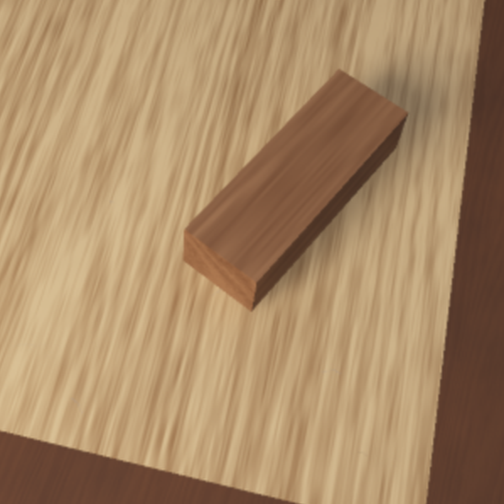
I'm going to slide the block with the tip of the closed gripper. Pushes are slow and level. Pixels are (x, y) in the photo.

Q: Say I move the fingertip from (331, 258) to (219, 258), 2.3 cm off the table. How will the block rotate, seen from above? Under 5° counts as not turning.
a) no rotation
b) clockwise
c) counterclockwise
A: b
